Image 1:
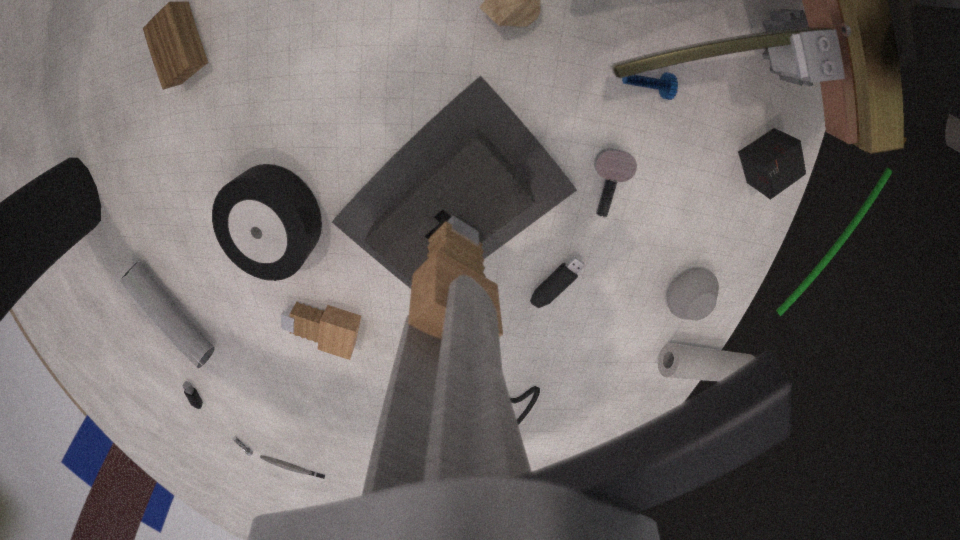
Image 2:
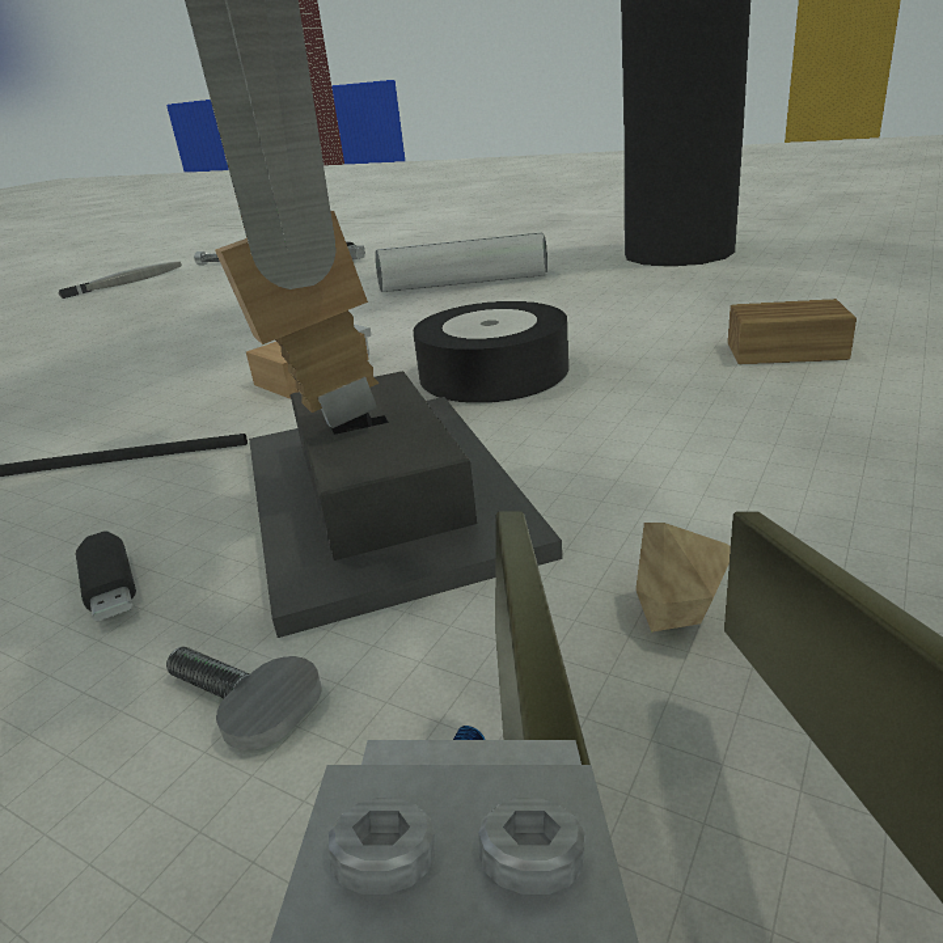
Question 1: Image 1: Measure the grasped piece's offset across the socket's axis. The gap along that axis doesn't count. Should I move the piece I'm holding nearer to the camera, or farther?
I should move it farther.

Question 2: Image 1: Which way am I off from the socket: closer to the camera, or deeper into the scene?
Closer to the camera.

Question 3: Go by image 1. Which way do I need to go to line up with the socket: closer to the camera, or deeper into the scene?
Deeper into the scene.

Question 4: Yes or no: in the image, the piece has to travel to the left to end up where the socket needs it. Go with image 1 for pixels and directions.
Yes

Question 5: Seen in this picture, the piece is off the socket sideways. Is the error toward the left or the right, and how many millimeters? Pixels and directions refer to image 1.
Toward the right, 5.3 mm

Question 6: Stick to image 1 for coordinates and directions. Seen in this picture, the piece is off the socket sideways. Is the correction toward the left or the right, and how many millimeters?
Toward the left, 5.3 mm

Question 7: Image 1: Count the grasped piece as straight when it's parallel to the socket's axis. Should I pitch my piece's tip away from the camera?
Yes.

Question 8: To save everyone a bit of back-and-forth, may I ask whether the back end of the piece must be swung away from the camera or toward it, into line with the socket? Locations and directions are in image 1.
Toward

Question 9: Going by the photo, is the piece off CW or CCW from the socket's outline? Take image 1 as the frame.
It's off 7° CCW.

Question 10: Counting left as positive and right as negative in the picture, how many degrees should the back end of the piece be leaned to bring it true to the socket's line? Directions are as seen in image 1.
5°

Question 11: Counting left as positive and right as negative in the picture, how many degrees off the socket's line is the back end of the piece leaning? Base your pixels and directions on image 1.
-5°

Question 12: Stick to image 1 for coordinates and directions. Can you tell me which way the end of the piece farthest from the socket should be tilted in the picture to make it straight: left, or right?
Left
